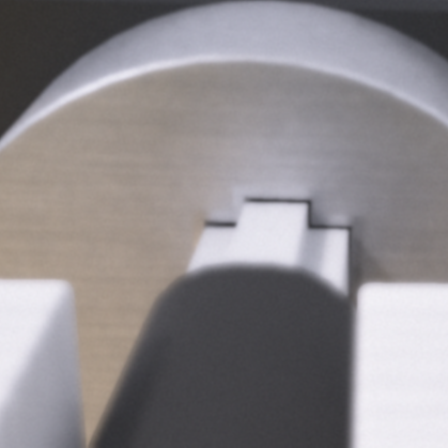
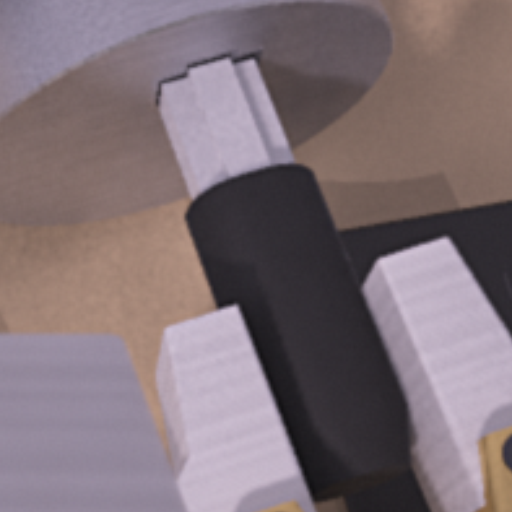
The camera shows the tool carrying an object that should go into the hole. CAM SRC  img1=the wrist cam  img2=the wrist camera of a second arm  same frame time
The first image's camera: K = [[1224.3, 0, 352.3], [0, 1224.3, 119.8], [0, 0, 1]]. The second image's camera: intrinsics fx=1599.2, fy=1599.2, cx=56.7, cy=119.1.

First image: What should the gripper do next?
It's lined up and straight, so push it straight in.
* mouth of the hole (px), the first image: (277, 262)
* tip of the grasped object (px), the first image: (277, 265)
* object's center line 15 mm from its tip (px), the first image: (256, 351)
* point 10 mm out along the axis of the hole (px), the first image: (266, 319)
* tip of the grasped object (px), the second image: (205, 82)
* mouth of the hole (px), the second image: (204, 80)
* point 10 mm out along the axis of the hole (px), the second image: (233, 152)
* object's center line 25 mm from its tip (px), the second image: (277, 269)
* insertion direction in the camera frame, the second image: [-0.30, -0.87, 0.39]
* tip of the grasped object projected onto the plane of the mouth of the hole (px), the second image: (204, 80)
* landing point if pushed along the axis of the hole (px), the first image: (277, 263)
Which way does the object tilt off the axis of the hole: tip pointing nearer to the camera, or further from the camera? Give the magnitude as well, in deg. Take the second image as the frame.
1.3° further
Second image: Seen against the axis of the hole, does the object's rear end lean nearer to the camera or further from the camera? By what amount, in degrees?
1.3° nearer
